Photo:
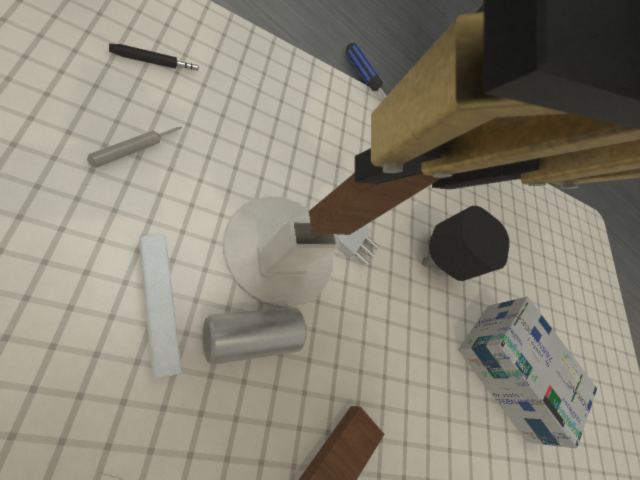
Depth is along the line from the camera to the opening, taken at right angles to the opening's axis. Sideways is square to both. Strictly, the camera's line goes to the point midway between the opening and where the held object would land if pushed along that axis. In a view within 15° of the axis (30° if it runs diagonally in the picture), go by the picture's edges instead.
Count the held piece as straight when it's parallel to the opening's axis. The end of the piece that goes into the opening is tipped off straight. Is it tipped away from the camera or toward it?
toward

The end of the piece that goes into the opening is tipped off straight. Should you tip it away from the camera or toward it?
away

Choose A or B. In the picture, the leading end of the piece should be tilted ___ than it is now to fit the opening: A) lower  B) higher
A

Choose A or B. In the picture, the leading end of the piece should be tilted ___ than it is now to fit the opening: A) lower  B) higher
A
